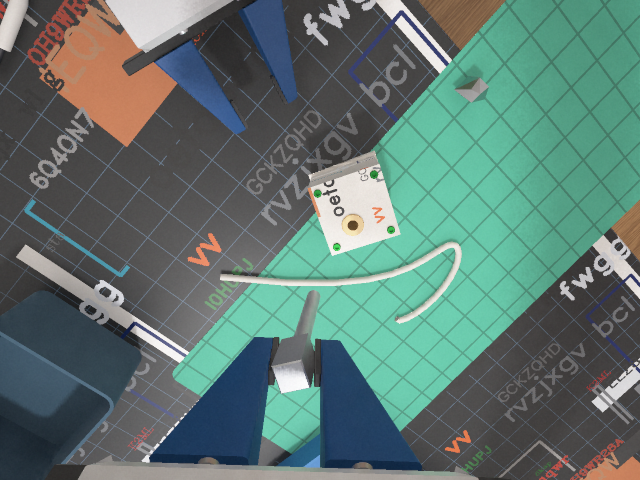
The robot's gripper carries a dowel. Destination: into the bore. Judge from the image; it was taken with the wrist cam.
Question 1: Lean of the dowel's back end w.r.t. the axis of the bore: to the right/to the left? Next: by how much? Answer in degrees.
left, 3 degrees
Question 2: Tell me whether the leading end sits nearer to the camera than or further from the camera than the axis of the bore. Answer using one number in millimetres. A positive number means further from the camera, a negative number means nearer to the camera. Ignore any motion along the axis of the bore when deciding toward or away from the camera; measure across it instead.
+14.5
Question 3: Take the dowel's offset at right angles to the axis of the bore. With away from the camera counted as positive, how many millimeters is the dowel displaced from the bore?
14.5 mm
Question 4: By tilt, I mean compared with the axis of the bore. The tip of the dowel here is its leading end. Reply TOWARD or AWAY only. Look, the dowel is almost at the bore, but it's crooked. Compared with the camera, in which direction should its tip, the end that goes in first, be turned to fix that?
TOWARD
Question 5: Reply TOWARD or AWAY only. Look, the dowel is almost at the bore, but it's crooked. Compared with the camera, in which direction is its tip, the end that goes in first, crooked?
AWAY
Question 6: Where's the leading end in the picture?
[313, 296]
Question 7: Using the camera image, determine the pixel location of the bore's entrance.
[352, 225]
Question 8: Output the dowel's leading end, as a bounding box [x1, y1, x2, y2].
[307, 290, 320, 302]
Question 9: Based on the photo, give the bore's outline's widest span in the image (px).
11 px
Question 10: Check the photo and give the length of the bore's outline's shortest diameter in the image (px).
10 px
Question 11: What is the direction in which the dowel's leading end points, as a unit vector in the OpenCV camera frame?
[0.09, -0.24, 0.97]
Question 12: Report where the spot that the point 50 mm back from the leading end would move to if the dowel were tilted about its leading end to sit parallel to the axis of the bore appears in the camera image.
[306, 354]
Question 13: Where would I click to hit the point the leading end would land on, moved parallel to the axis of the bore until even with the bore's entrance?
[319, 244]
